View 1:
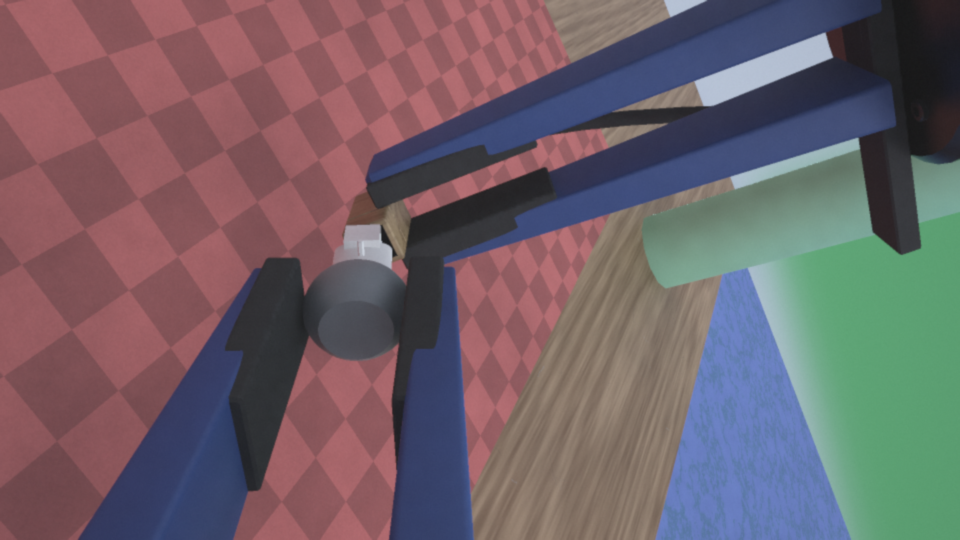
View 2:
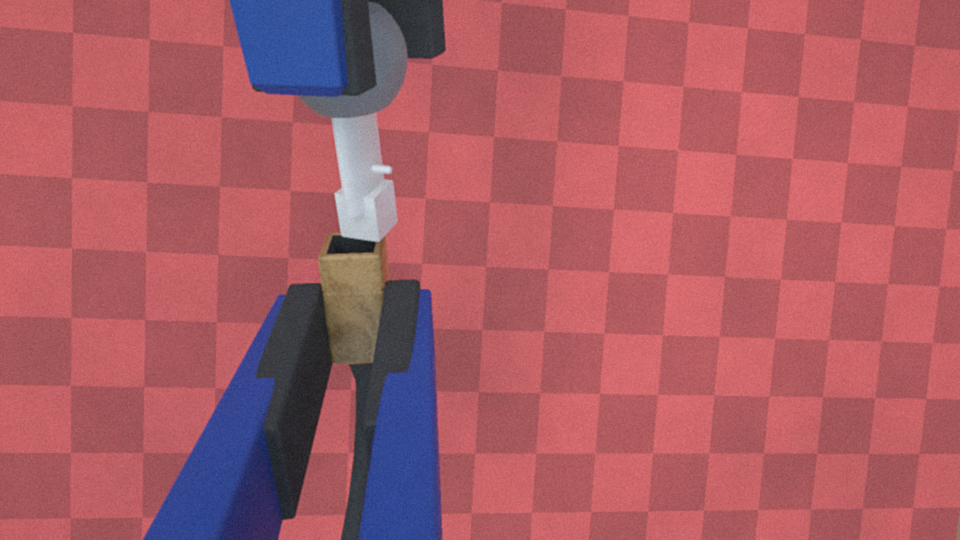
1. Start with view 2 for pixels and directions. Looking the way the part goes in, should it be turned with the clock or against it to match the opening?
Against it

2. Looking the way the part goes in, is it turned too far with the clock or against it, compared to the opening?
With it

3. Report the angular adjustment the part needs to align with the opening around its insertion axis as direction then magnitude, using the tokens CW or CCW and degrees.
CCW 22

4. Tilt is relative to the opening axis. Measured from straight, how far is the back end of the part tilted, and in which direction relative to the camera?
5°, toward the camera

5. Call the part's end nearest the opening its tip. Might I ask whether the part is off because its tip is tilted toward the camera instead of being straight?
No

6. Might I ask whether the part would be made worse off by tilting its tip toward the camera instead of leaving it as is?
No

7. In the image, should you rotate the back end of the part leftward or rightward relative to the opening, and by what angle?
Rightward, 2°

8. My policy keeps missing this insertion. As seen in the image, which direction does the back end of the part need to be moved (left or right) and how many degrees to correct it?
Right, 2 degrees

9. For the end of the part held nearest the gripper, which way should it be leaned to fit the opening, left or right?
right

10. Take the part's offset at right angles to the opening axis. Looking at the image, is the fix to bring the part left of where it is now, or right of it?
The fix is to bring it left.

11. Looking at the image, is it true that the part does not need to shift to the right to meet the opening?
Yes

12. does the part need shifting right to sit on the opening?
no
